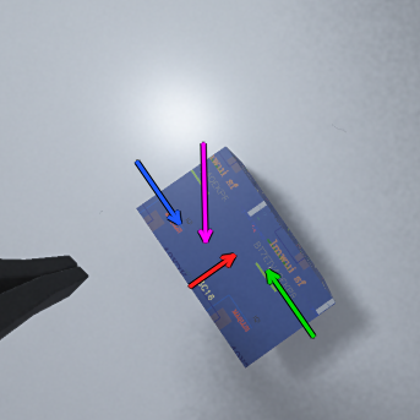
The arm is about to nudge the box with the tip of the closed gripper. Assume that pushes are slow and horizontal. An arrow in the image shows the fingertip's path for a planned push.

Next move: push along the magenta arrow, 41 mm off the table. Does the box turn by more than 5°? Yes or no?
Yes
